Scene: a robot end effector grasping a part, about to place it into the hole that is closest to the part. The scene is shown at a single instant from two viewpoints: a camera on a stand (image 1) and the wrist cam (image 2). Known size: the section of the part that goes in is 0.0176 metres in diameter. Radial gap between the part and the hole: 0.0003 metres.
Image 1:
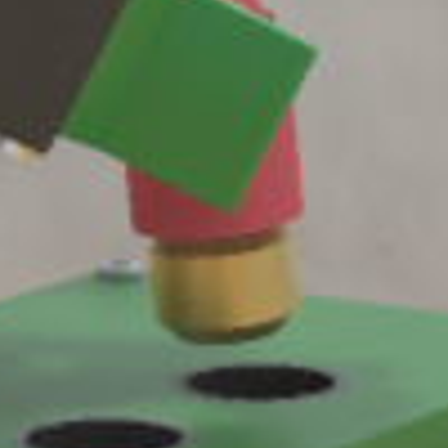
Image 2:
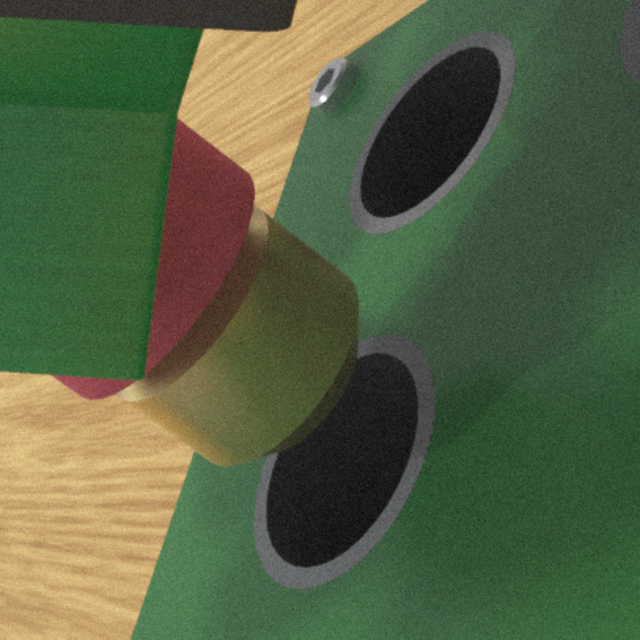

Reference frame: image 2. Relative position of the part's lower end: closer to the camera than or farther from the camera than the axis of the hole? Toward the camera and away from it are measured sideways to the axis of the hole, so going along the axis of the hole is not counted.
closer

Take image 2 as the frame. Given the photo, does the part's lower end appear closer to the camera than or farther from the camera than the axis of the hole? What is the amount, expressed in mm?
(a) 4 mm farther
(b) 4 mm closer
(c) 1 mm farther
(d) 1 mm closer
d

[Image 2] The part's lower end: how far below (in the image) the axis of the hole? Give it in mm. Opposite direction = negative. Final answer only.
-3

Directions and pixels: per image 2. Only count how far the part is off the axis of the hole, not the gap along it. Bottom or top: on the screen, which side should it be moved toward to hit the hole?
bottom

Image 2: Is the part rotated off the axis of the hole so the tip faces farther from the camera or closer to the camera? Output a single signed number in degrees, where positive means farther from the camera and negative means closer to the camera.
+2

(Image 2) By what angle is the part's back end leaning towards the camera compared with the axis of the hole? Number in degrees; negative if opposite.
+2

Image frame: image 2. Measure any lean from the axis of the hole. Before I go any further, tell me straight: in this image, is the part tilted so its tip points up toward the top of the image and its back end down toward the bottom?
No

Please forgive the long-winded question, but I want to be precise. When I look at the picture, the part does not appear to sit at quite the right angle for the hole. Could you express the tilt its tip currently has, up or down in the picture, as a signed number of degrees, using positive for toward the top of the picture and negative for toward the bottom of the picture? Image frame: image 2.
-6°
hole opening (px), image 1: [260, 382]
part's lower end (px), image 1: [230, 331]
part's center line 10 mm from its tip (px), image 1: [221, 251]
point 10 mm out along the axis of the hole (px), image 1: [260, 301]
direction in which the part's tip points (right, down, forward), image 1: [0.12, 0.95, 0.28]
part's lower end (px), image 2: [299, 383]
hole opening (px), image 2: [337, 456]
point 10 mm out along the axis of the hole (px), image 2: [233, 397]
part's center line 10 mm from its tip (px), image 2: [200, 310]
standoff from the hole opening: 6 mm
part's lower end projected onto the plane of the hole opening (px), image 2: [366, 422]
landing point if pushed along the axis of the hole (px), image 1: [230, 384]
